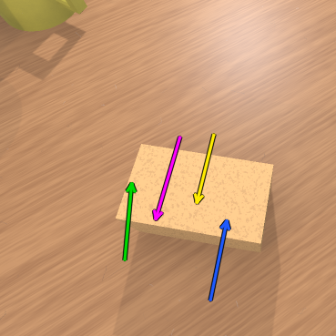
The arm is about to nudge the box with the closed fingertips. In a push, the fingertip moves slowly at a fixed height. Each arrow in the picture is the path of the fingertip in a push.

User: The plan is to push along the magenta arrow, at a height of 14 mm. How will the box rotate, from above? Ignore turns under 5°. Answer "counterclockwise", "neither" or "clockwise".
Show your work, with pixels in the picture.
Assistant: The push goes from (179, 137) to (155, 218).
In the picture, it goes mostly down.
The center of mass is at (202, 199). Projected to the push's height, it's at (204, 203).
The push's line passes left of the center of mass.
Pushing down, left of the center of mass, turns it counterclockwise.
Answer: counterclockwise
